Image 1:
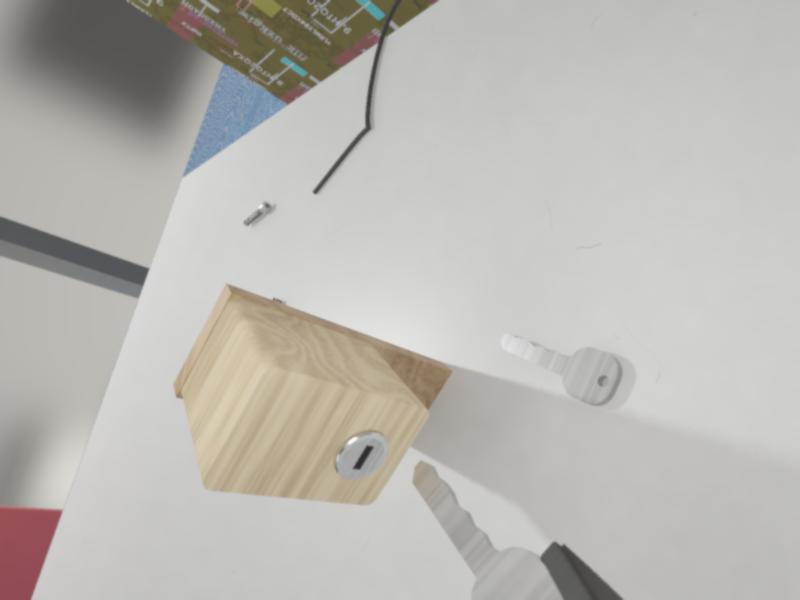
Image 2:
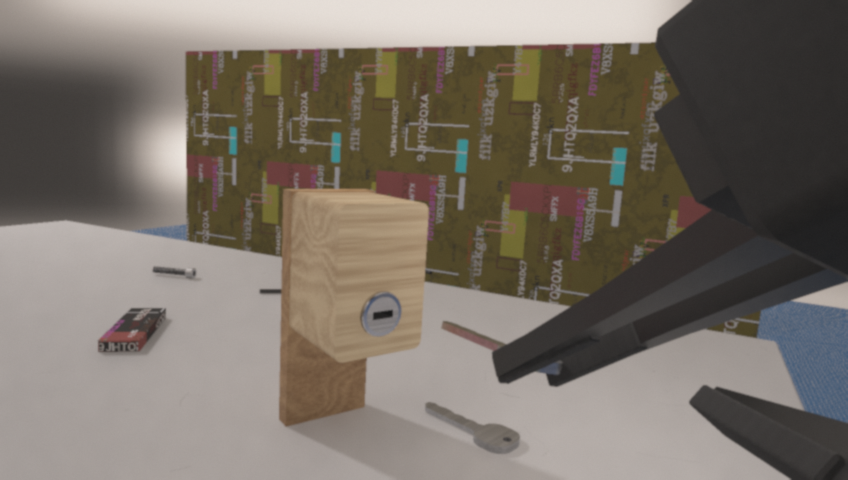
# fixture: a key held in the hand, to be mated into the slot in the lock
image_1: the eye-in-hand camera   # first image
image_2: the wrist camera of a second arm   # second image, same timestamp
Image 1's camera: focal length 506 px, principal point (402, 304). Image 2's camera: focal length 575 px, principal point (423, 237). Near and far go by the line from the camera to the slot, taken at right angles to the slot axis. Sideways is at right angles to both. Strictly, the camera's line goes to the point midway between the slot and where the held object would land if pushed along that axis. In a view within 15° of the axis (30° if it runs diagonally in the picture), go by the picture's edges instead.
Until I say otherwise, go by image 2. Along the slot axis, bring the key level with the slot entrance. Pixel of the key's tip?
(413, 309)
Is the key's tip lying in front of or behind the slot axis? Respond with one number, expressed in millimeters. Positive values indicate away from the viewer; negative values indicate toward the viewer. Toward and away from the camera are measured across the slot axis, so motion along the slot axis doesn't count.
12.8
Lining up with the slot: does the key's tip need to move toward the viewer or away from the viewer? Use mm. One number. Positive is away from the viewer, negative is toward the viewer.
-12.8
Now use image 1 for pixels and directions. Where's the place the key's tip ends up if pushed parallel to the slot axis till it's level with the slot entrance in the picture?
(386, 419)
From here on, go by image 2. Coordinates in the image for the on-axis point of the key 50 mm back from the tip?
(545, 365)
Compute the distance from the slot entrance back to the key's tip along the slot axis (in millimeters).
21.0 mm
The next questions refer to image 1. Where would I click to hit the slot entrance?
(363, 457)
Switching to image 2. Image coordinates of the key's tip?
(445, 324)
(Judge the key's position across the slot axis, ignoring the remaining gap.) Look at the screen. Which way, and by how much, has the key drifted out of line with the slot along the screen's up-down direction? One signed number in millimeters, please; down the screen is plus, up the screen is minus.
-7.2 mm
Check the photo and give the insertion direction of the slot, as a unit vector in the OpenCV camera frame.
[-0.58, -0.16, 0.80]
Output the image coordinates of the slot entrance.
(382, 314)
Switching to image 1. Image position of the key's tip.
(420, 465)
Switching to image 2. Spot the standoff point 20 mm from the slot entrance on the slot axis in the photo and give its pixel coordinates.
(411, 329)
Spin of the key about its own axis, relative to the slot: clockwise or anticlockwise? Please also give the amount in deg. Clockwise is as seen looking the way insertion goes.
Clockwise, 14 degrees
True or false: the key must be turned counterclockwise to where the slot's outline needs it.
True
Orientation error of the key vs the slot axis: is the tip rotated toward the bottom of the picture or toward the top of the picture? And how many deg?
Down, 2 degrees
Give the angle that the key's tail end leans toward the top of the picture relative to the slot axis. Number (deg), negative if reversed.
2
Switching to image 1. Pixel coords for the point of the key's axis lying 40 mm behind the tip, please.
(510, 591)
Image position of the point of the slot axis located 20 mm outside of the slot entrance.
(392, 504)
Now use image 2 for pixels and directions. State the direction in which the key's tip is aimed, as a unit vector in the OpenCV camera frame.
[-0.58, -0.14, 0.80]
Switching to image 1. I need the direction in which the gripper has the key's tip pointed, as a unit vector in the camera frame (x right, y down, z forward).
[-0.45, -0.41, 0.79]
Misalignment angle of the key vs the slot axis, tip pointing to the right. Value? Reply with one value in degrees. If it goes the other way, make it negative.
1
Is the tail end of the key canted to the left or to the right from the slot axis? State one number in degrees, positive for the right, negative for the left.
-1
